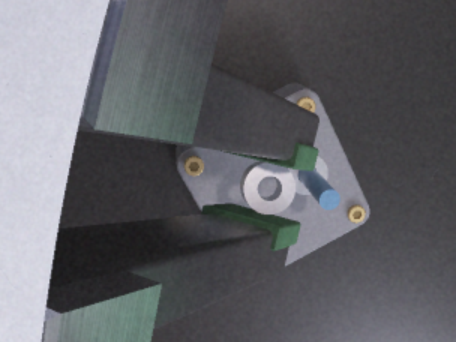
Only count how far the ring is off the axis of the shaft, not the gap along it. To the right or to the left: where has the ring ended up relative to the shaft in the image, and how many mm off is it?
To the left, 18.9 mm

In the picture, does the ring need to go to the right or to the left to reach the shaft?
It needs to go to the right.

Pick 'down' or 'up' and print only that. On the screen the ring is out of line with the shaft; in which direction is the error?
up

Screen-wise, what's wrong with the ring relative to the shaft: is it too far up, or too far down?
It's too far up on the screen.

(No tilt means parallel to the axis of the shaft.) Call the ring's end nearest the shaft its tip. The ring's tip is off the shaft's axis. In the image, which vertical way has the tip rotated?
Down

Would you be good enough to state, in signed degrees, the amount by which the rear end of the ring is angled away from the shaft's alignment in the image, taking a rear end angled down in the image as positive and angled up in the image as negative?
-10°
